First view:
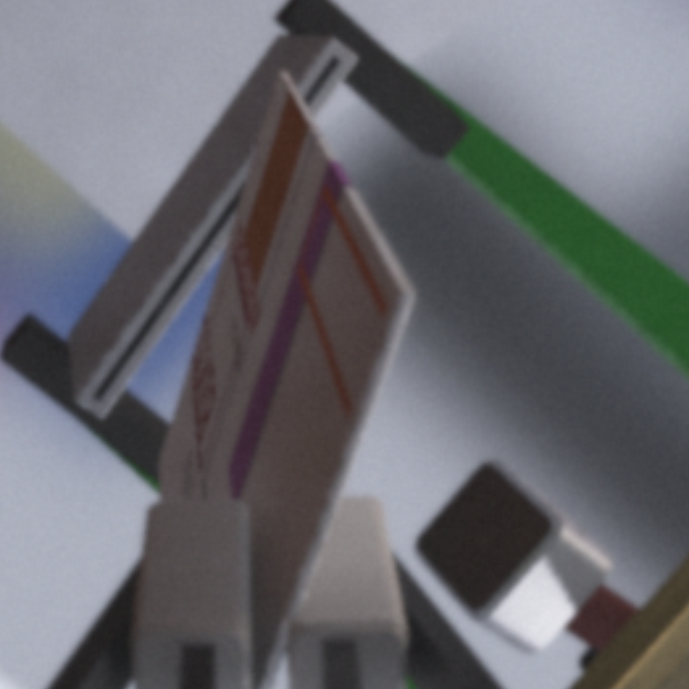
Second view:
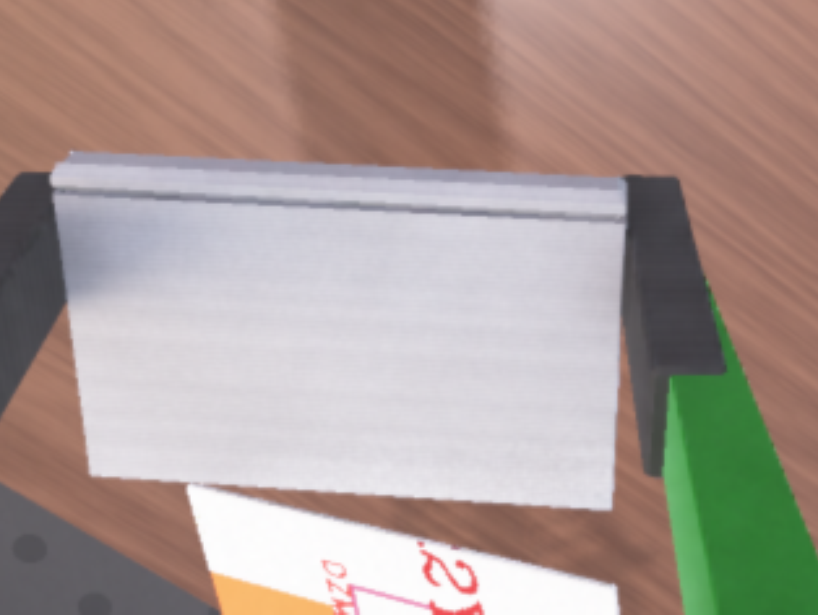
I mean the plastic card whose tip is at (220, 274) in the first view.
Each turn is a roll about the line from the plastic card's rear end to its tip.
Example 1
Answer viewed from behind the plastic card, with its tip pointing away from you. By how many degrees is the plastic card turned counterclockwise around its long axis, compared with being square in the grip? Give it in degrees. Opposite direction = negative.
-18.7
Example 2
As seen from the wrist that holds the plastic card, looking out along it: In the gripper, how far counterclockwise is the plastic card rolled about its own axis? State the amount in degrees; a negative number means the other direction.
-18.7
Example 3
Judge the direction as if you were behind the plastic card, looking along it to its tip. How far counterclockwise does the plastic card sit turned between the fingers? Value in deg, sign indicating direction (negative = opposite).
-18.7
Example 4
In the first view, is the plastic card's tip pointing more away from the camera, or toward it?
away
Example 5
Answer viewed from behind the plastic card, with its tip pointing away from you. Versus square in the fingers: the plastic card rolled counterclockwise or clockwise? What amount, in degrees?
18.7° clockwise
